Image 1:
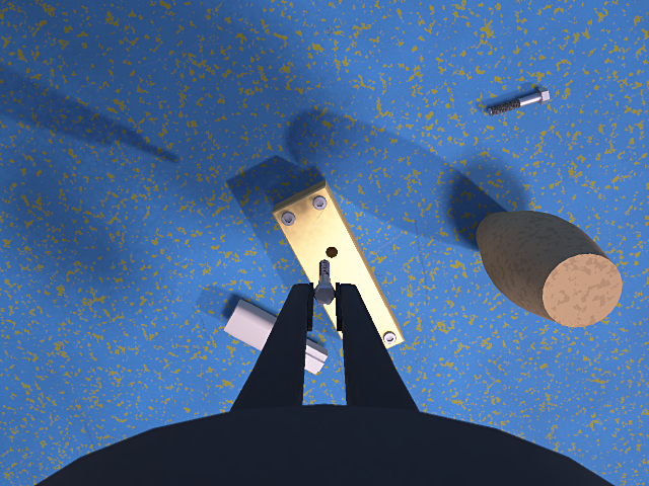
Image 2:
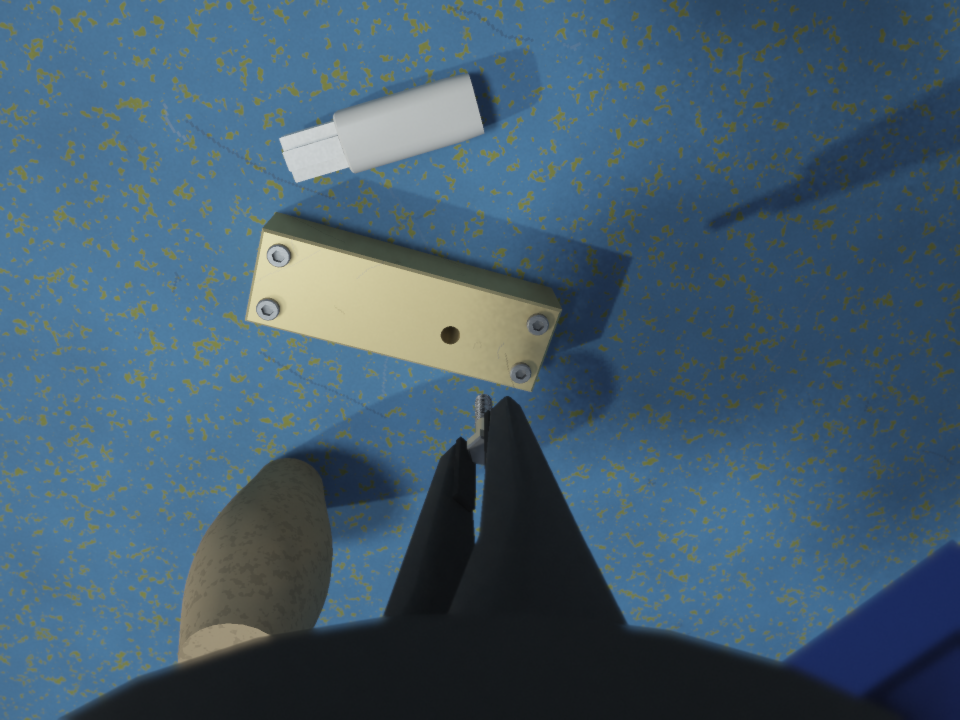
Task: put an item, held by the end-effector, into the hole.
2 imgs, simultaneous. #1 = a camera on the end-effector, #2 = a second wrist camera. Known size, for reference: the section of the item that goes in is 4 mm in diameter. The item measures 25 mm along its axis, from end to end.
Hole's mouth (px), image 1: (331, 252)
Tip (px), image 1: (324, 264)
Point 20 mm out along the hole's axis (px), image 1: (332, 266)
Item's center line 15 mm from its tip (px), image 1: (324, 282)
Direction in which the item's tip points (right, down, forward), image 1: [0.00, -0.35, 0.94]
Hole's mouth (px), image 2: (450, 335)
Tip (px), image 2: (483, 401)
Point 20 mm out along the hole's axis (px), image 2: (452, 365)
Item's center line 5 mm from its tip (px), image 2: (483, 410)
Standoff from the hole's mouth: 36.0 mm
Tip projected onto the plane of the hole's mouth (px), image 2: (474, 341)
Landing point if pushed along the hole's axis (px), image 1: (324, 238)

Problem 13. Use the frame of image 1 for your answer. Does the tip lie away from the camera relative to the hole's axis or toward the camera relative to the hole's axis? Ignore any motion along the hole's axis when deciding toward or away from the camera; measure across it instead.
Toward

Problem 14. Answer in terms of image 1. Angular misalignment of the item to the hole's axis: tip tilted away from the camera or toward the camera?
Toward

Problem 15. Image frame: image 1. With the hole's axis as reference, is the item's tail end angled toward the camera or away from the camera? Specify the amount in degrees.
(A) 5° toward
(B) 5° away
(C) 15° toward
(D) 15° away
B

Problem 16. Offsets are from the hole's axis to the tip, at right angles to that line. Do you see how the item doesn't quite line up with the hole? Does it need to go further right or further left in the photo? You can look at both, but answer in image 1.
It needs to go further right.
